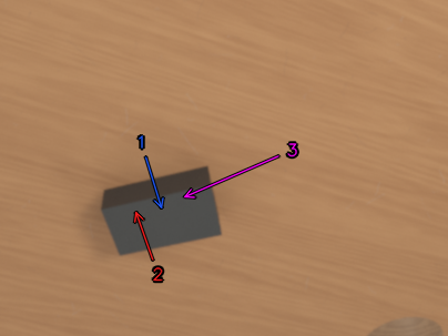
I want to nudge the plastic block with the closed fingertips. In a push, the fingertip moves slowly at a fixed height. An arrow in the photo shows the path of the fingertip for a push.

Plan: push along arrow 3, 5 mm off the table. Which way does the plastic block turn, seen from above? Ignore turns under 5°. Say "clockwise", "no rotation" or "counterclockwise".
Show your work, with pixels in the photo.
The push goes from [278, 156] to [184, 196].
In the photo, it goes mostly left.
The center of mass is at [162, 212]. Projected to the push's height, it's at [162, 207].
The push's line passes through the center of mass.
Pushing left, through the center of mass, slides it with almost no turn.
Answer: no rotation
